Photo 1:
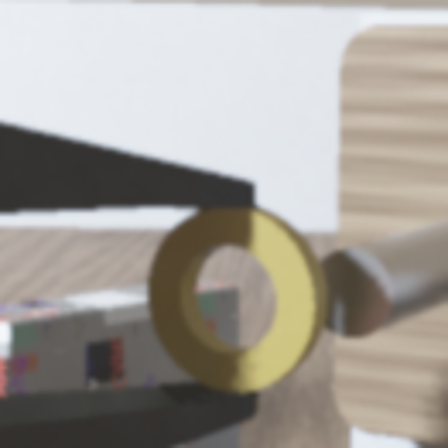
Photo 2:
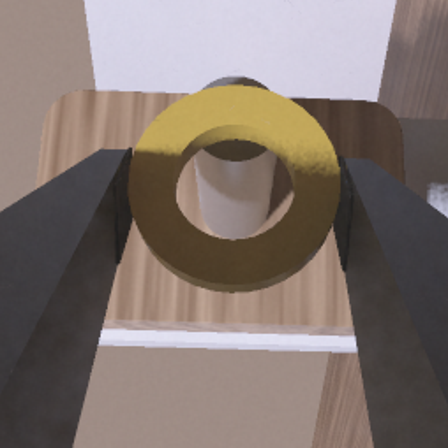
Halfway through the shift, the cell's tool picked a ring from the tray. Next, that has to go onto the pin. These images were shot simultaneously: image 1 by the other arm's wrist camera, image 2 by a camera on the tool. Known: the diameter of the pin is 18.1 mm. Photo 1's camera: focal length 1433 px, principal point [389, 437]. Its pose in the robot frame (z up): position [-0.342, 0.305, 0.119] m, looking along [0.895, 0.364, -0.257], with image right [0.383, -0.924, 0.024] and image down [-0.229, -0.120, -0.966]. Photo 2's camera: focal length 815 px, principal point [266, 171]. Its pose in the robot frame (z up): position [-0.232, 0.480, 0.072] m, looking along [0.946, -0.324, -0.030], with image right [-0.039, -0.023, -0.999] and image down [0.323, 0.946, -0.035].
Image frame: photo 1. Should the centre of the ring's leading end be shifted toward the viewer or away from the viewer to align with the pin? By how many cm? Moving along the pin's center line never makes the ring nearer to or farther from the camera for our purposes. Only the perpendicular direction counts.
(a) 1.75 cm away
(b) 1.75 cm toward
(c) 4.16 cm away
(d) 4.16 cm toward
b

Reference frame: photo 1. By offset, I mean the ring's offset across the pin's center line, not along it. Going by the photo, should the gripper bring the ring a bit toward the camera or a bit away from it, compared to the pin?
A bit toward the camera, 17.5 mm.

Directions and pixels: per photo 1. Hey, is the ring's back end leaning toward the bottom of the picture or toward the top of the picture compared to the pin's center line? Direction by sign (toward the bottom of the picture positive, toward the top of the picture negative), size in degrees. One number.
-0.6

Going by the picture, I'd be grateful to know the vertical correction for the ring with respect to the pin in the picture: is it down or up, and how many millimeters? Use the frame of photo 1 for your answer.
Down, 6.0 mm

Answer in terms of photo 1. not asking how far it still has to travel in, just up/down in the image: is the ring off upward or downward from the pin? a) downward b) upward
b

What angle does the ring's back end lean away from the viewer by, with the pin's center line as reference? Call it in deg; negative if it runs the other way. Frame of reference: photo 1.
-1.9
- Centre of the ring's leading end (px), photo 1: [243, 295]
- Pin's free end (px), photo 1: [350, 294]
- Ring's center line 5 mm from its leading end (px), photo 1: [232, 299]
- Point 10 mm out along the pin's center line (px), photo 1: [329, 301]
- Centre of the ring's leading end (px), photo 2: [235, 193]
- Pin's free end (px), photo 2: [235, 118]
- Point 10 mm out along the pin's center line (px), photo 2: [235, 97]
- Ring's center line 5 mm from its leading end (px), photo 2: [234, 183]
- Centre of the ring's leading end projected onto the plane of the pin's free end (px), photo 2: [234, 208]
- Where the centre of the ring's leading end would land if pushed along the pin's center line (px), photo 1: [267, 289]
